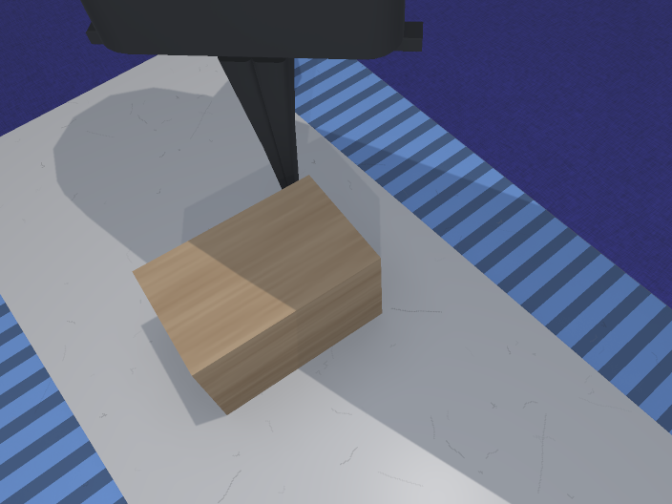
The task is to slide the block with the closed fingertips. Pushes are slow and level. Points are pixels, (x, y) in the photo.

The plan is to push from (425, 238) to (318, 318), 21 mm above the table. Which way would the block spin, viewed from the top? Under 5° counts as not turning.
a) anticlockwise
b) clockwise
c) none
b
